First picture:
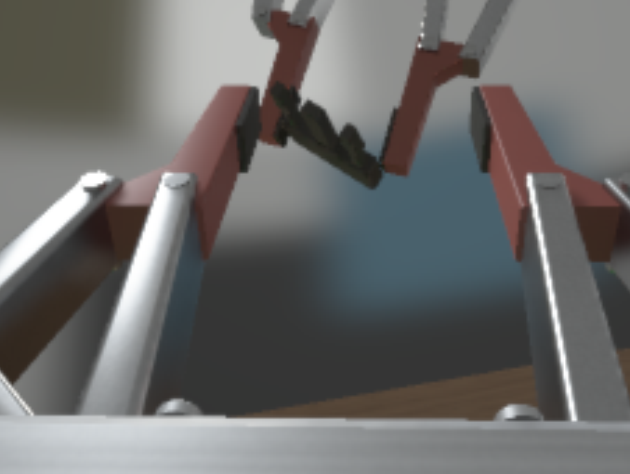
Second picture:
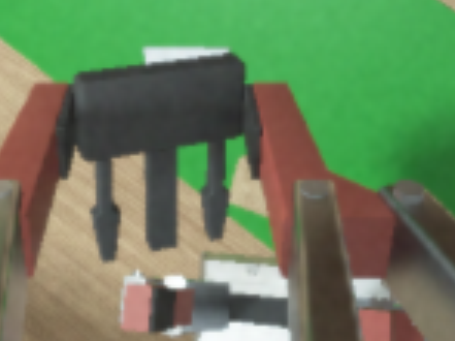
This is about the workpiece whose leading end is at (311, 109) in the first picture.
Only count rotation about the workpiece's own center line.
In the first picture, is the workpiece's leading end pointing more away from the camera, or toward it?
toward
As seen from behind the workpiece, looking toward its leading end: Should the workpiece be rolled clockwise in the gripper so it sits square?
yes
